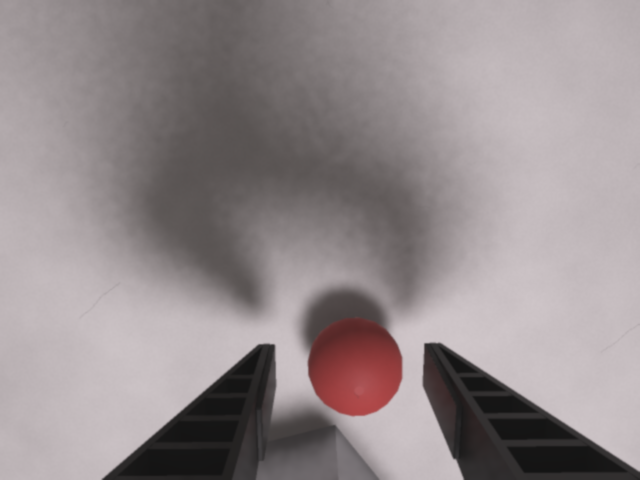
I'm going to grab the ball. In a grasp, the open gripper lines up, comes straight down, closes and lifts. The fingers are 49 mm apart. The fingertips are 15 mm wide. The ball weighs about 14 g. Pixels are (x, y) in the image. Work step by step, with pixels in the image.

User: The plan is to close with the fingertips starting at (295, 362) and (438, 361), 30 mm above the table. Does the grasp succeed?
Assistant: Way in: clear.
The fingers overlap it by 6 mm from their tips.
They meet a corner or a slope.
That's too steep for friction to hold.
Answer: No.
